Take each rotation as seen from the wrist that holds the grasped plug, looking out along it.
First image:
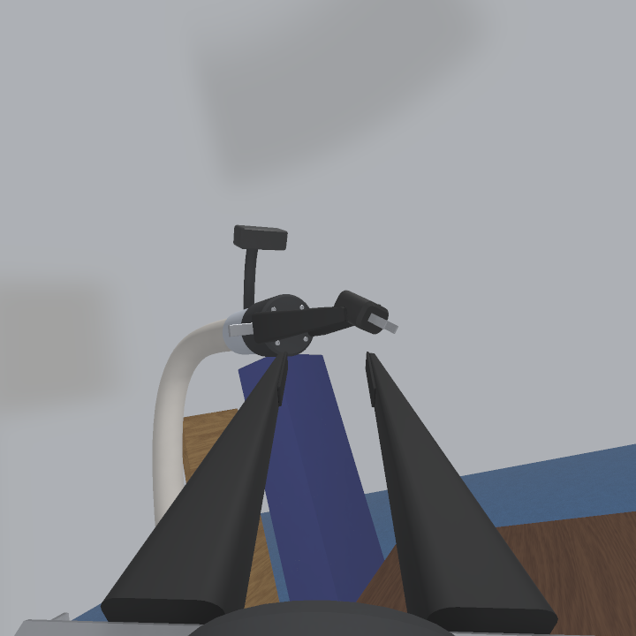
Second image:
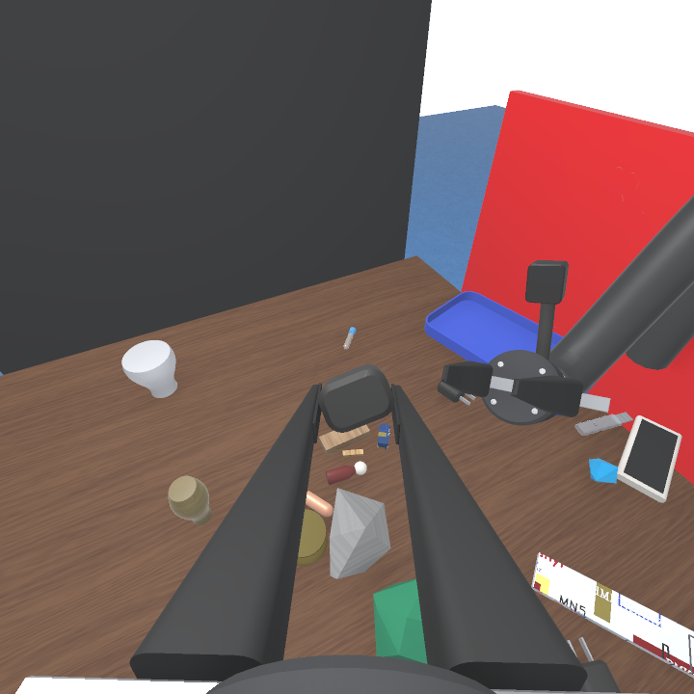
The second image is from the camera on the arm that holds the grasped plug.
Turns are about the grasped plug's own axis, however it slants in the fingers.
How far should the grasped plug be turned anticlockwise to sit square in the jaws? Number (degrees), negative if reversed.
-22.3
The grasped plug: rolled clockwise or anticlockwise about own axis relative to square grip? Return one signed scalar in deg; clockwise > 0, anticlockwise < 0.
-22.3
